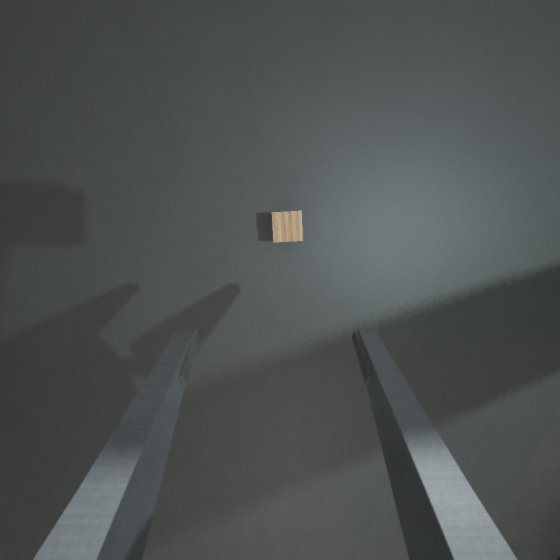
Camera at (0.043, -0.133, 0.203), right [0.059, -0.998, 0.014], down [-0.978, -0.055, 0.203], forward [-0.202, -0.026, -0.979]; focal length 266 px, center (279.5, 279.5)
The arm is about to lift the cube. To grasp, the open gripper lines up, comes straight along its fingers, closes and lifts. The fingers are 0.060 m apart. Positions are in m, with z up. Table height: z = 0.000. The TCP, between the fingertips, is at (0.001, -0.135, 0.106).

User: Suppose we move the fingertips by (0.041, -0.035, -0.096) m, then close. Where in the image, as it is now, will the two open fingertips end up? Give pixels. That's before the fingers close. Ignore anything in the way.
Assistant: (285, 228) and (369, 228)

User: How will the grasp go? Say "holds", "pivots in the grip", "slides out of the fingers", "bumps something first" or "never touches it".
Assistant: bumps something first

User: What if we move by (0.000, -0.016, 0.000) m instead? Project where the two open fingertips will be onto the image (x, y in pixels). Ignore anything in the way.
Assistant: (238, 335) and (391, 335)

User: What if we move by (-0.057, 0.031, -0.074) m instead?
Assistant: (184, 365) and (270, 364)

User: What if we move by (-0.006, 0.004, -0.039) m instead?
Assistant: (211, 314) and (323, 313)

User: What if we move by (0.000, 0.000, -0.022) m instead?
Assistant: (212, 314) and (339, 314)
